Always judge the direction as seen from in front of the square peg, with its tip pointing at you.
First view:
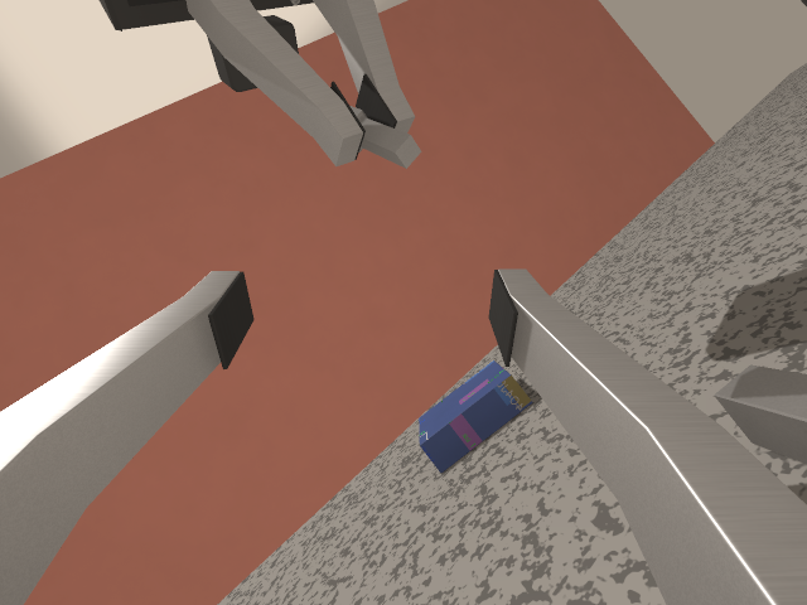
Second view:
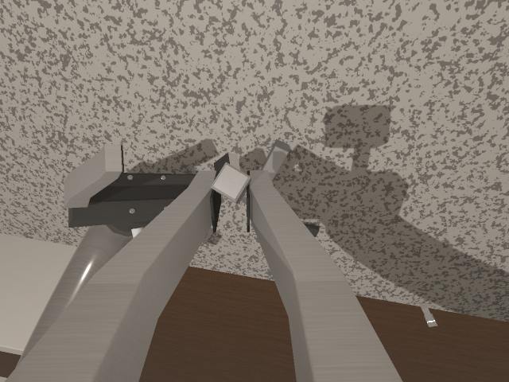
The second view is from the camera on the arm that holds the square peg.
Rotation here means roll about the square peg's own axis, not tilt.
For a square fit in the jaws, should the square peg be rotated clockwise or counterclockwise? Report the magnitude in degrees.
clockwise, 31 deg
